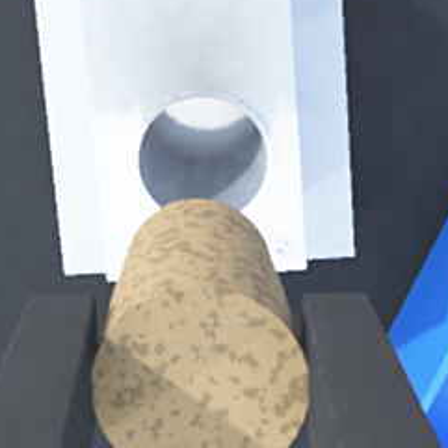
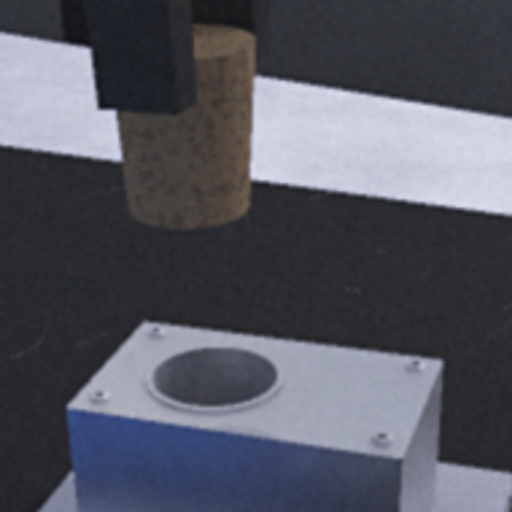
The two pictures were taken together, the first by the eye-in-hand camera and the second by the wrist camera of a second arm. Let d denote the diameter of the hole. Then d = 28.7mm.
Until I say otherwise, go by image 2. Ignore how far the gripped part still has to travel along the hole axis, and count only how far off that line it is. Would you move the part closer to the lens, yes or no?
Yes
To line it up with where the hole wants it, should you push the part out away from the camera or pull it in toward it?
Pull in
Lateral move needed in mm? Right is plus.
4 mm
